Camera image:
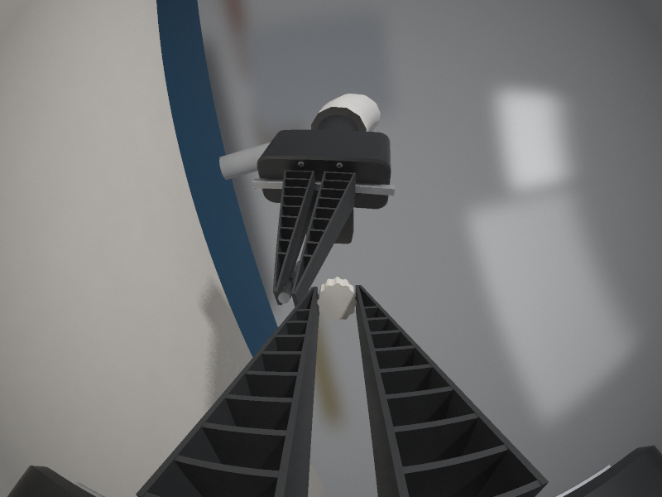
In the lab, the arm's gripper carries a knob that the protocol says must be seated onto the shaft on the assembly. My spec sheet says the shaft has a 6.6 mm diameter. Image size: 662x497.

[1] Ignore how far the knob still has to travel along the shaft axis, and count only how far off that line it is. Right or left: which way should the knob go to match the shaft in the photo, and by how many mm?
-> Left, 27.5 mm

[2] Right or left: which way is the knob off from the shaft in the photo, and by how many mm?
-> Right, 27.5 mm

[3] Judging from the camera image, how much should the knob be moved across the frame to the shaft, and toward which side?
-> 27.5 mm toward the left

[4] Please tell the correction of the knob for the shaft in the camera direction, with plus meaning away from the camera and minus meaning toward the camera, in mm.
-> +12.2 mm

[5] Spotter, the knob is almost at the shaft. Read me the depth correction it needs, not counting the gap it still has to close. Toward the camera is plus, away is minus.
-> -12.2 mm
